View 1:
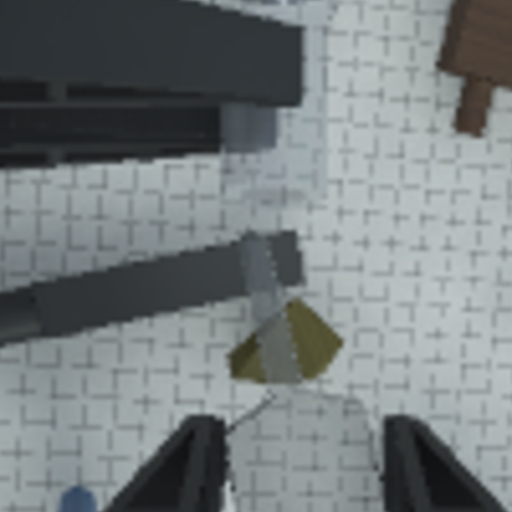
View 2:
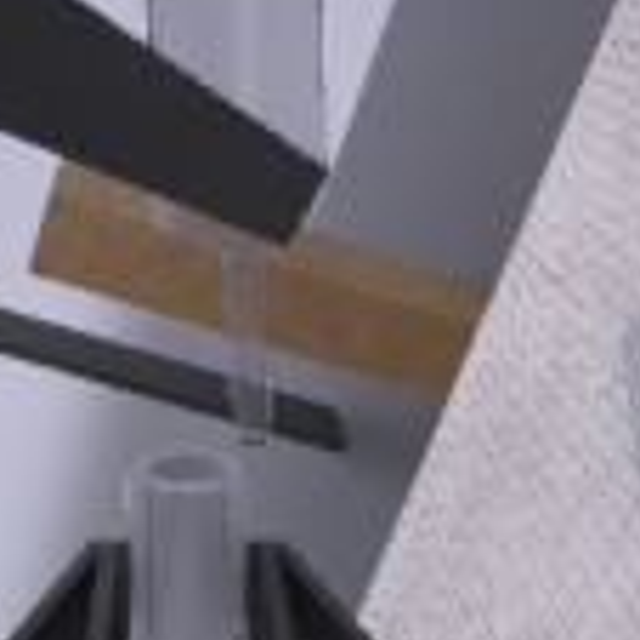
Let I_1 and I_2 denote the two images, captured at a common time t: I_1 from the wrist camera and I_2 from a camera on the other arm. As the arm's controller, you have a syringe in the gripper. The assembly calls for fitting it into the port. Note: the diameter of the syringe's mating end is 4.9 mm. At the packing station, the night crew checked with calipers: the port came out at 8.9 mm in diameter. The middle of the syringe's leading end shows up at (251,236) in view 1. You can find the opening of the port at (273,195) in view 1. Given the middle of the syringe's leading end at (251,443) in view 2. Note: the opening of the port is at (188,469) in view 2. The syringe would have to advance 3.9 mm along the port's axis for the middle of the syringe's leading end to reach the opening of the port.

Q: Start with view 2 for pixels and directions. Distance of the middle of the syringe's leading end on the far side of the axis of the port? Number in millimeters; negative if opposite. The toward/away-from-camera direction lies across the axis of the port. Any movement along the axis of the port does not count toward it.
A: -1.5
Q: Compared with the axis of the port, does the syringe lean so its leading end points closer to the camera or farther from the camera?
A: Closer
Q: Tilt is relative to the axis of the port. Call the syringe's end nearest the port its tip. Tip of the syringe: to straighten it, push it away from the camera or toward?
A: Away
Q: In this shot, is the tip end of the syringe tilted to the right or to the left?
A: It's tilted to the right.
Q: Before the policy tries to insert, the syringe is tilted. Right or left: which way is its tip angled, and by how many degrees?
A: Right, 3 degrees
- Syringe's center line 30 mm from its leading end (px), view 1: (299,454)
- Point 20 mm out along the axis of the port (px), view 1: (272,347)
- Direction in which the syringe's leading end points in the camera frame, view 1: [-0.22, -0.95, 0.20]
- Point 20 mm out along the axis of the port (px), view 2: (188,301)
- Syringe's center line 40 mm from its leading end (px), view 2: (236,83)
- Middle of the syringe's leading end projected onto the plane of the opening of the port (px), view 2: (250,475)
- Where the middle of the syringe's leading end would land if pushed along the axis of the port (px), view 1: (251,208)
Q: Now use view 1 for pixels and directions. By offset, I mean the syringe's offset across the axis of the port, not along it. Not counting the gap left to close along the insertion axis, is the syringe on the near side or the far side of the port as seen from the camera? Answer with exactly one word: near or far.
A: far
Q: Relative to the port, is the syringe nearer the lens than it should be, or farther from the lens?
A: Farther
